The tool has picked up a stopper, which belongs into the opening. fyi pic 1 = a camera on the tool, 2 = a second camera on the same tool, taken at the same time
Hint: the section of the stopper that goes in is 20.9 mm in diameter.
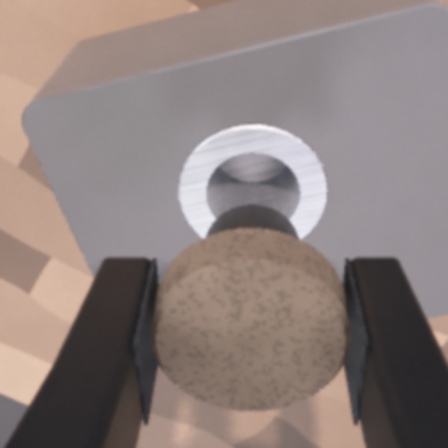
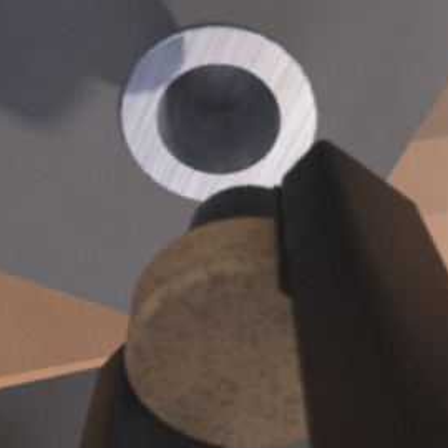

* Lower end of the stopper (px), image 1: (252, 245)
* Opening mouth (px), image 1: (253, 195)
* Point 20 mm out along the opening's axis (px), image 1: (253, 247)
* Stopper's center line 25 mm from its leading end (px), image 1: (250, 343)
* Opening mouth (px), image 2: (218, 121)
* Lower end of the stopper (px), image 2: (248, 235)
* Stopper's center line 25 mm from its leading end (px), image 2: (252, 362)
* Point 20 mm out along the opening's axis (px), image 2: (214, 184)
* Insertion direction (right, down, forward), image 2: [0.00, -0.51, 0.86]
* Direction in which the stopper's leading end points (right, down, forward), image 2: [-0.02, -0.51, 0.86]
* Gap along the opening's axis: 27.8 mm
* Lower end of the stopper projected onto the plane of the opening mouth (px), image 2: (248, 140)
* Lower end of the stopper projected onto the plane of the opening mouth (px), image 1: (252, 170)
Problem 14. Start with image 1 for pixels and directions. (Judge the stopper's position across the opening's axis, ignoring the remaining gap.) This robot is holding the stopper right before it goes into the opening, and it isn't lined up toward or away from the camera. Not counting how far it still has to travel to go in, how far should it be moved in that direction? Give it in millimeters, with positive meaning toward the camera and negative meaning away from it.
-6.1 mm
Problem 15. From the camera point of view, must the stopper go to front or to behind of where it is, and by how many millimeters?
To behind, 6.1 mm
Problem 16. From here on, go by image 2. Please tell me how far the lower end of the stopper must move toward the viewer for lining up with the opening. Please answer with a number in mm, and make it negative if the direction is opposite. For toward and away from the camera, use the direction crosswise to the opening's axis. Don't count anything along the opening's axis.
3.4
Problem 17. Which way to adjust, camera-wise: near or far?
Near.
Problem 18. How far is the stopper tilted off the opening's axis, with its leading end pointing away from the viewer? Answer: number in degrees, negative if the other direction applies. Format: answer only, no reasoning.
0
